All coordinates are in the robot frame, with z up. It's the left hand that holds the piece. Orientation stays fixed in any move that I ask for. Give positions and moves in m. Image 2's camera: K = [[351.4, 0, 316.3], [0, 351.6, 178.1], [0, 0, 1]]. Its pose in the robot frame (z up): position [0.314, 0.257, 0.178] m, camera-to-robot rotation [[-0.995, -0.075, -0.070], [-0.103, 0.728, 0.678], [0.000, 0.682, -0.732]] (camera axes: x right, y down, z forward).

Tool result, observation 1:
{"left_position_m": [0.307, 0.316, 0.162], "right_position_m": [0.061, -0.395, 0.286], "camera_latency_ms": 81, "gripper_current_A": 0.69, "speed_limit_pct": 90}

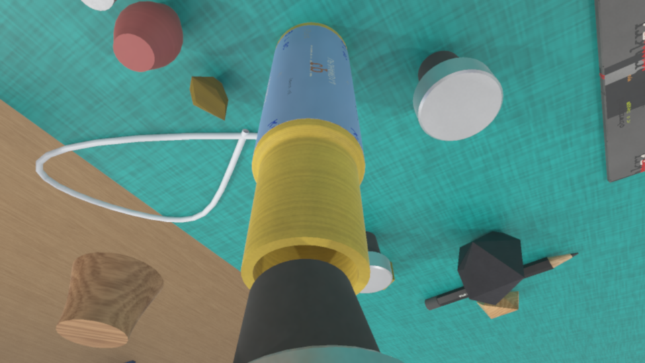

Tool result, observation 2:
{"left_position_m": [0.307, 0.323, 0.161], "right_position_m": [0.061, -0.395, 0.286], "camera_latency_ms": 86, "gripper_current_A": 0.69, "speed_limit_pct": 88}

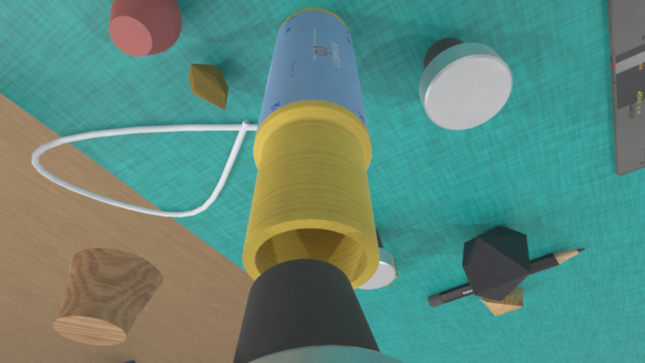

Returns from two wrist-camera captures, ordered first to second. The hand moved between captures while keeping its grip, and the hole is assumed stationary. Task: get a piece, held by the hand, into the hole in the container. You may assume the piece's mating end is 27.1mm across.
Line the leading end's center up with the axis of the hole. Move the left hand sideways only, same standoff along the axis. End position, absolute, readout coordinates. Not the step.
[0.305, 0.326, 0.161]
